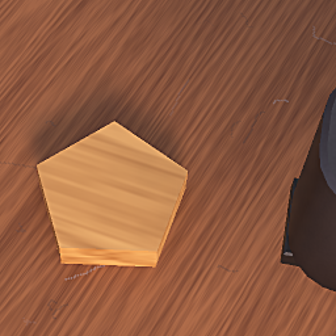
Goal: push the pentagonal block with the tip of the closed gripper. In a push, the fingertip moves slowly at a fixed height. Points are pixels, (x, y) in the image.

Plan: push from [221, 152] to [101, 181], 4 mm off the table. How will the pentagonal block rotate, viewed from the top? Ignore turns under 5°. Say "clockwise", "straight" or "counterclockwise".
counterclockwise
